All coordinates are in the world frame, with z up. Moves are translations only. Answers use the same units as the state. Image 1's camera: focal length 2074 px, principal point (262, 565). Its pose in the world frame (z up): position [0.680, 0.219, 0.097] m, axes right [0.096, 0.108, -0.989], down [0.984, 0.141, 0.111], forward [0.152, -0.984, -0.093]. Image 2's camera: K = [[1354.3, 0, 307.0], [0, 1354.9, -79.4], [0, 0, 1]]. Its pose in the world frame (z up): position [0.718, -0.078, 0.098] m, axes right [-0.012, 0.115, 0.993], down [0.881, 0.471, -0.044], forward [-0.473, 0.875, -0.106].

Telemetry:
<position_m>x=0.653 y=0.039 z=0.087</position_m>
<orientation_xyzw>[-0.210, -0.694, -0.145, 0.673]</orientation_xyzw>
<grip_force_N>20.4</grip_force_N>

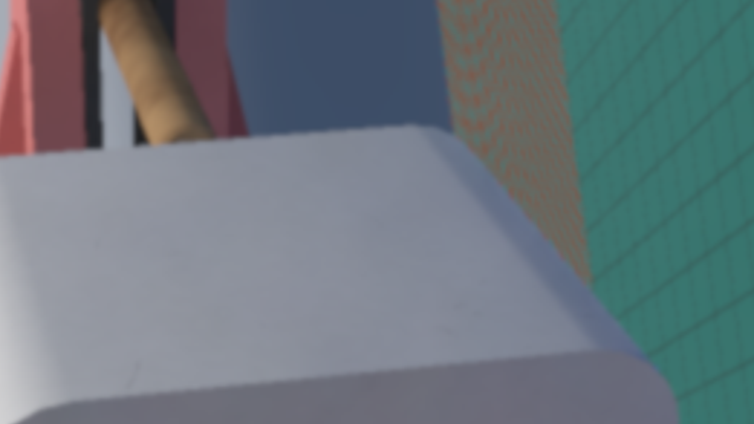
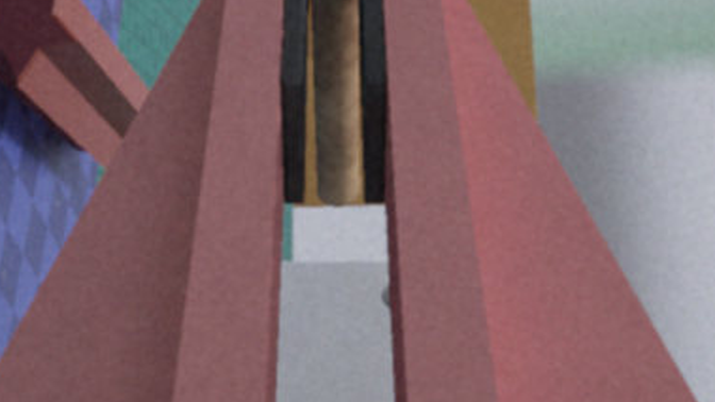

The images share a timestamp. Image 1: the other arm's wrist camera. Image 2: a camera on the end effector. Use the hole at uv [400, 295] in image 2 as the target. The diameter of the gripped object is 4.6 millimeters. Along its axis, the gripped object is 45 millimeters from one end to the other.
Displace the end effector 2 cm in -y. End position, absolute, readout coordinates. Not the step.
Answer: x=0.653 y=0.019 z=0.087

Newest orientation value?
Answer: [-0.210, -0.694, -0.145, 0.673]

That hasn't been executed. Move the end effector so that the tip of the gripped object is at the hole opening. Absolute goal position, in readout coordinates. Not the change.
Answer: x=0.659 y=0.063 z=0.092
